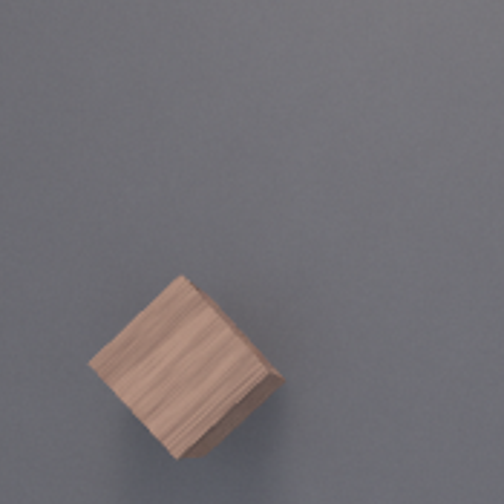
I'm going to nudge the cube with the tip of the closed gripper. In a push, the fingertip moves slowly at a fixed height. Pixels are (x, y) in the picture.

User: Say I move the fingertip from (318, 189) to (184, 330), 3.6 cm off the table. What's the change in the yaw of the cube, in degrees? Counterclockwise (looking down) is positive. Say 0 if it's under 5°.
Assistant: 18
